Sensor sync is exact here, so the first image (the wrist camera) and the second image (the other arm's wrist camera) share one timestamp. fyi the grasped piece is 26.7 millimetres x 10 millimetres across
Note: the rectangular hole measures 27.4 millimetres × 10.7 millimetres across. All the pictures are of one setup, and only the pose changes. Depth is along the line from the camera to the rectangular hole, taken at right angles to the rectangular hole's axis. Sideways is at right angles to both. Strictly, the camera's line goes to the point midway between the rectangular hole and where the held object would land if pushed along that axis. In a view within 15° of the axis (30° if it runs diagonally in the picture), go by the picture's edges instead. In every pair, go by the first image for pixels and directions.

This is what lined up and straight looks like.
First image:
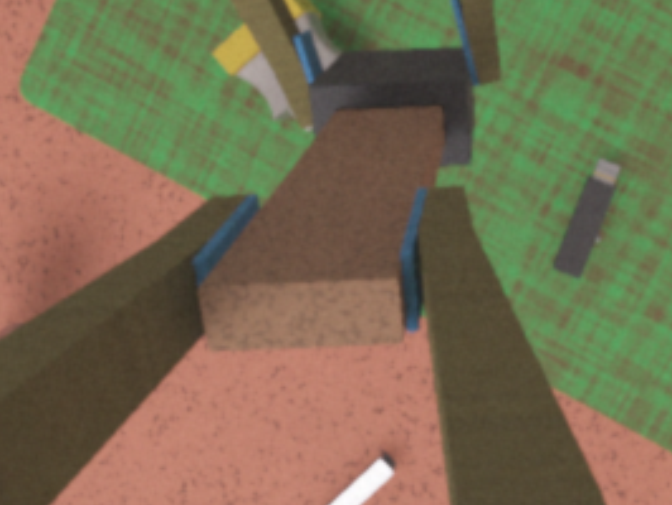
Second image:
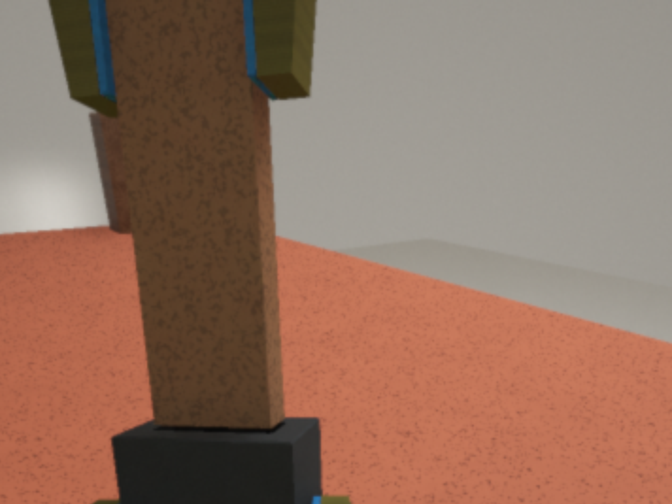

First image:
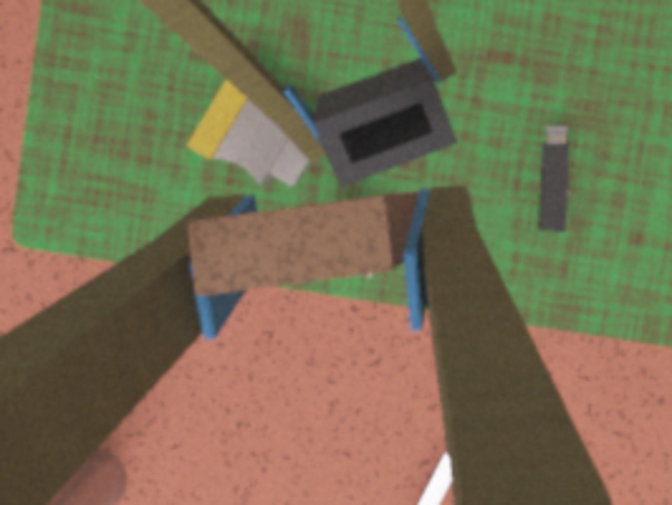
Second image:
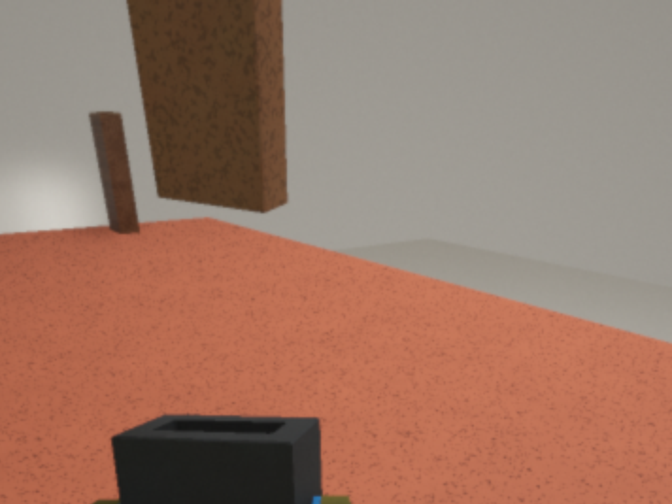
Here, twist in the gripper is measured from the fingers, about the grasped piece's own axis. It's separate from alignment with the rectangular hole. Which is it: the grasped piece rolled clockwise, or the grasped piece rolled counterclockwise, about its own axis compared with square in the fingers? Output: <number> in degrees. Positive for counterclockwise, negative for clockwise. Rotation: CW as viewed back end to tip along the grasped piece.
5
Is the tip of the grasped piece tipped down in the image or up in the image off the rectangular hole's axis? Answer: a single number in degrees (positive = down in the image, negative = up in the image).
17
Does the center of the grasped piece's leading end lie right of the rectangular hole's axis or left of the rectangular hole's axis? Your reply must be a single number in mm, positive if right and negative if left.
3.2
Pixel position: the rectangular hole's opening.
x=386, y=133
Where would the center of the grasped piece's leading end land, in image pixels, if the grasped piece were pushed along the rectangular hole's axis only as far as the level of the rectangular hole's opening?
x=398, y=162

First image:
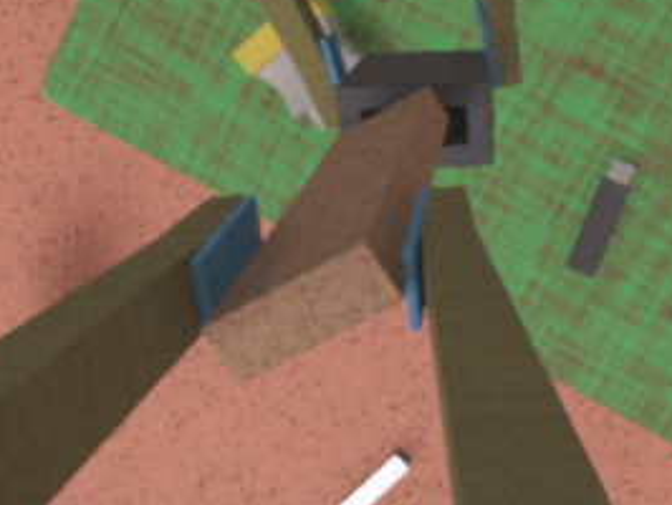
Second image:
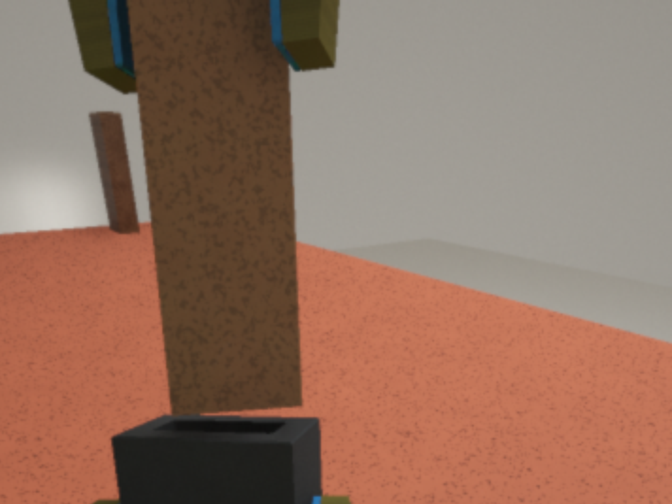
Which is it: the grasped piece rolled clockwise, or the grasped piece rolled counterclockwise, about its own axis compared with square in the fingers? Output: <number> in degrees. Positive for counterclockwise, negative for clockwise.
27
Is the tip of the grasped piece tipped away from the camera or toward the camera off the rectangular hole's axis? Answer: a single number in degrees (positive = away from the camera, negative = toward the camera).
0
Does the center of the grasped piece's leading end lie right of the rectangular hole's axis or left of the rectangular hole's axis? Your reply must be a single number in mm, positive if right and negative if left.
-5.0
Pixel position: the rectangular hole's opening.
x=415, y=127
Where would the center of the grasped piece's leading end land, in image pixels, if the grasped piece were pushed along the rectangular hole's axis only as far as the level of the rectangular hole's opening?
x=396, y=122

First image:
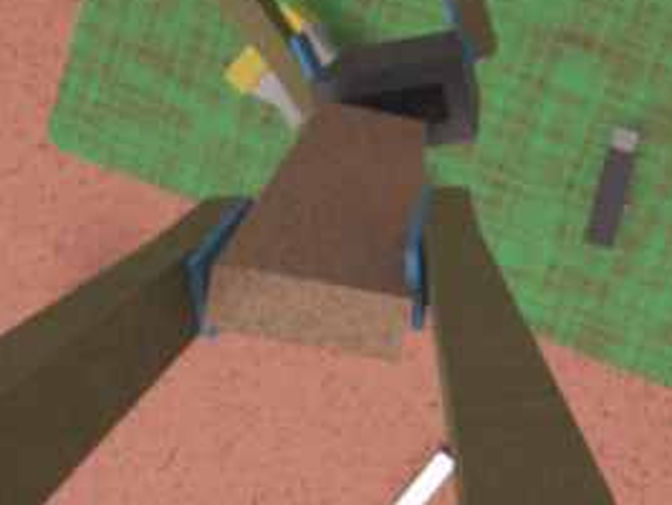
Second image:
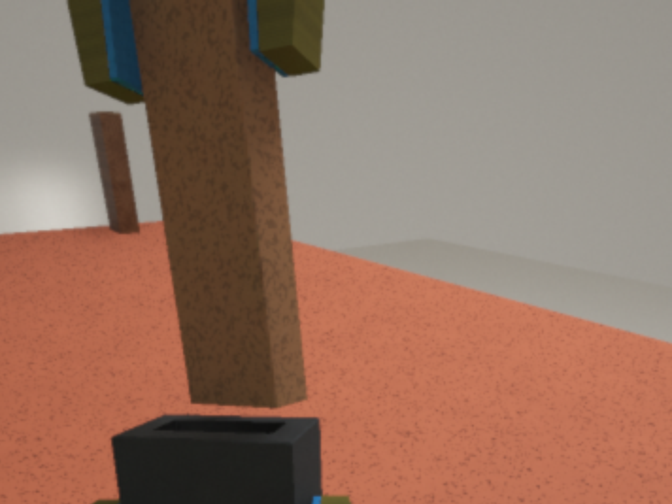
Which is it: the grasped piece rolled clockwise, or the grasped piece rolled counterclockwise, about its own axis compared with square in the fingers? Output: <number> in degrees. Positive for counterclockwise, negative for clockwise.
-16
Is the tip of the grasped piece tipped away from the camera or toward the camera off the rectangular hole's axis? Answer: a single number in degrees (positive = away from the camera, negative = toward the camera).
2
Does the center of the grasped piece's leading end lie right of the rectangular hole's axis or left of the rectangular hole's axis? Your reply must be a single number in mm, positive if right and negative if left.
-2.8
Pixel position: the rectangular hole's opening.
x=393, y=111
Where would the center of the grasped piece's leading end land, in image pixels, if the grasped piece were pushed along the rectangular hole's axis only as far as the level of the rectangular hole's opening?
x=374, y=124

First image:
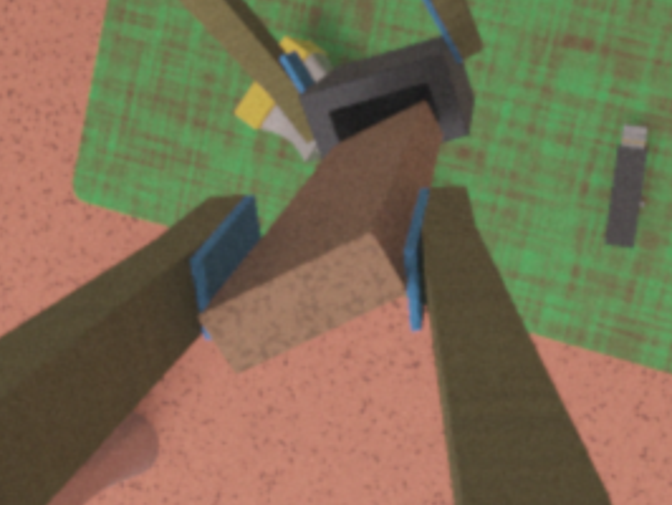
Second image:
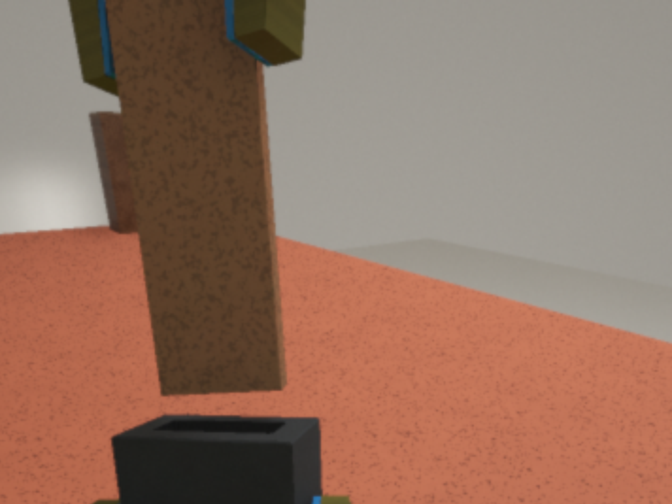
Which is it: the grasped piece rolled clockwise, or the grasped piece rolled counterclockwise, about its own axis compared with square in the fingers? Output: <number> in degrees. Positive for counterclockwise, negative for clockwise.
24
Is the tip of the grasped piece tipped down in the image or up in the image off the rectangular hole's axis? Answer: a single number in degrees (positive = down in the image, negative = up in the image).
1
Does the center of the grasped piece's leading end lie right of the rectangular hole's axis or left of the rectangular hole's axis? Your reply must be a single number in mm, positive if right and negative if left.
1.9
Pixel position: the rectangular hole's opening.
x=384, y=115
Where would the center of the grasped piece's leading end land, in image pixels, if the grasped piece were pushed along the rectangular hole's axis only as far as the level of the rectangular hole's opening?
x=391, y=134

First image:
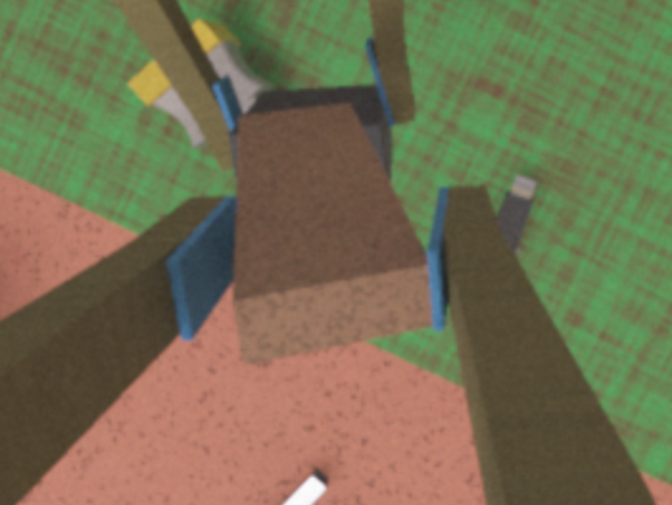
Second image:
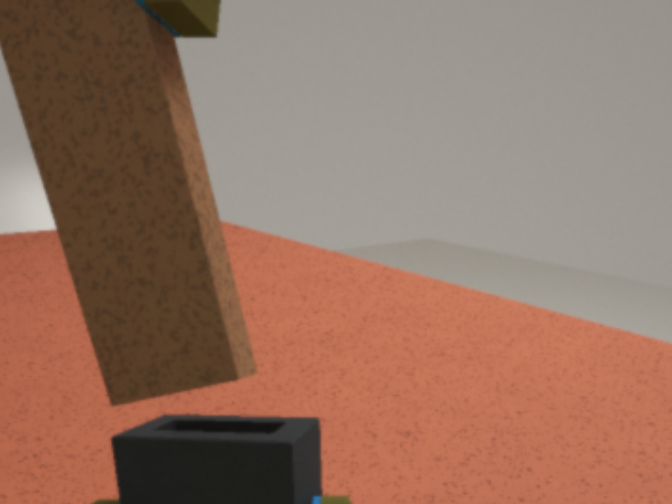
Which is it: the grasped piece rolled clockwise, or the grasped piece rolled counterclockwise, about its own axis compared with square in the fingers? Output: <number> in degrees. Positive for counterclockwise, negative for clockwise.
0
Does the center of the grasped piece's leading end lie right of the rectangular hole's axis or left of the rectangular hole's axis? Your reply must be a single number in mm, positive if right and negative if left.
-7.0
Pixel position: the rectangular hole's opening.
x=310, y=169
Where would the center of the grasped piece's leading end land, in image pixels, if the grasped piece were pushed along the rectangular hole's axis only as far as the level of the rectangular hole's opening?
x=304, y=117
